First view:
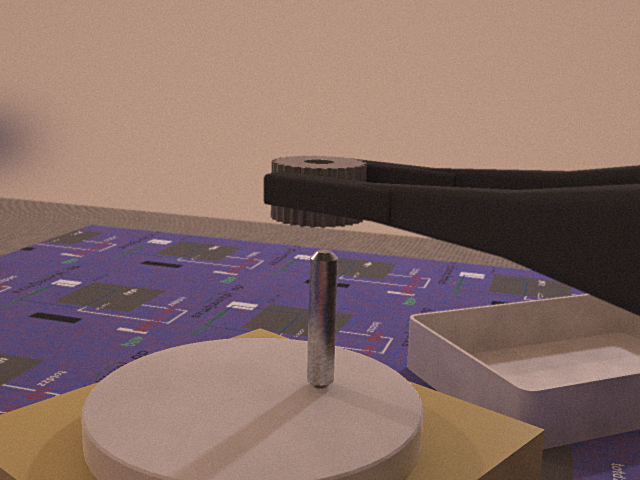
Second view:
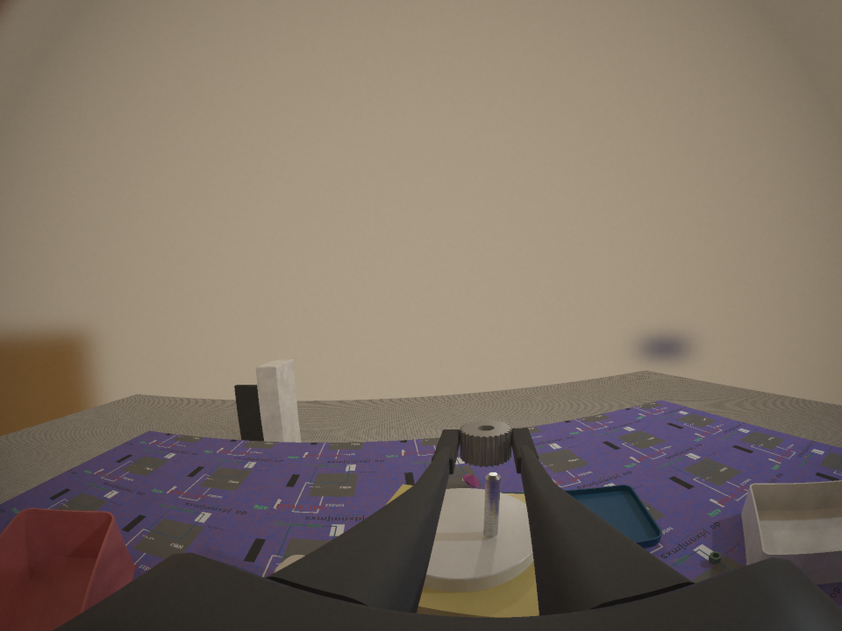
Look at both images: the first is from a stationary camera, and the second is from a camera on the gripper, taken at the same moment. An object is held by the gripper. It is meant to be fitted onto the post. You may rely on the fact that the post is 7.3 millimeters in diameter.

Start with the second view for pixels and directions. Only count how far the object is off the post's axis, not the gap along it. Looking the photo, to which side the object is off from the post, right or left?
Left
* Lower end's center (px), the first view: (317, 217)
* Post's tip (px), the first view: (324, 251)
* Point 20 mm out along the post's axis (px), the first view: (326, 174)
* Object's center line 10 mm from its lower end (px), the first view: (318, 178)
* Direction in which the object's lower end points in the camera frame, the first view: [-0.03, 0.97, 0.23]
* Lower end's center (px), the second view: (485, 456)
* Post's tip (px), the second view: (493, 474)
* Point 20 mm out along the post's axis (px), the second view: (493, 435)
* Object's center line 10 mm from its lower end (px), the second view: (486, 436)
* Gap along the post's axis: 10 mm
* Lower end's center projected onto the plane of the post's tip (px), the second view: (485, 474)
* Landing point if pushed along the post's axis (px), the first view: (316, 254)
